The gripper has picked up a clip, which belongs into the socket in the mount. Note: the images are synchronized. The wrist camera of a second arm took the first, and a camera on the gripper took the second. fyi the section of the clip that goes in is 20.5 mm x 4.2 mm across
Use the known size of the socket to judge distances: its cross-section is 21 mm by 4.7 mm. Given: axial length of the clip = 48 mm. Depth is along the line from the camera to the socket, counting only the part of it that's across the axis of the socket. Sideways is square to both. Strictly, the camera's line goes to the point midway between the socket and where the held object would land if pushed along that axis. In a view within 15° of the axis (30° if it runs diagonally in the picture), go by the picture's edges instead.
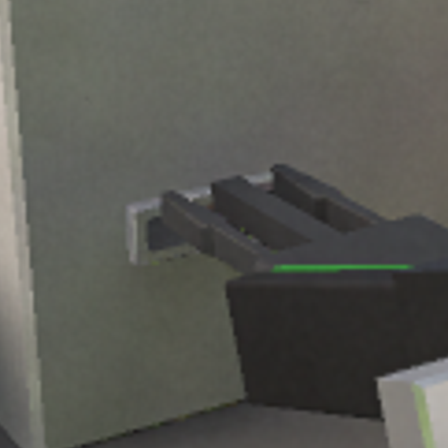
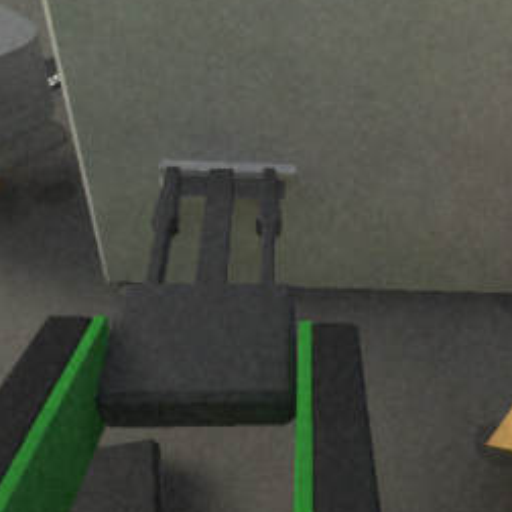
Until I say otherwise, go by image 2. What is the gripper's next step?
Swing the clip's rear end 2° left, pivoting on its tip. Shift the clip 1.3 mm right and 4.6 mm away from the camera. Then guide it straight in.
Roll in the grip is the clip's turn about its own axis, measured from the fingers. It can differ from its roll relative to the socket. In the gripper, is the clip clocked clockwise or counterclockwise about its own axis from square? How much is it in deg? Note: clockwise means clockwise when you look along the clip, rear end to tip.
0°
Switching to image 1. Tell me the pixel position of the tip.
(224,193)
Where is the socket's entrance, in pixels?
(218,219)
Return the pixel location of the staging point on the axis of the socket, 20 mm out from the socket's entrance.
(291,267)
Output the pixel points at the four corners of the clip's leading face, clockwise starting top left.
(160,193), (284,162), (285,192), (161,224)
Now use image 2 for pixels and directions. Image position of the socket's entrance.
(228,187)
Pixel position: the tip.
(222,176)
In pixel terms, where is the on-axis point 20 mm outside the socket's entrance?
(215,265)
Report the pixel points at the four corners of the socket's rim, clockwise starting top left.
(168,174), (286,179), (285,199), (170,195)
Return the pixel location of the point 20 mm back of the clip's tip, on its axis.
(213,257)
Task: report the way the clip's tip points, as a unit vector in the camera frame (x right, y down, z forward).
[-0.06, -0.67, 0.74]
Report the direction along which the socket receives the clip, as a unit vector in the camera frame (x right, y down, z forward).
[-0.02, -0.67, 0.74]
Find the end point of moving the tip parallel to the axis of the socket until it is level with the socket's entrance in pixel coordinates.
(223,166)
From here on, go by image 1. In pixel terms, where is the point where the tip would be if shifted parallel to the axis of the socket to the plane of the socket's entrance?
(213,186)
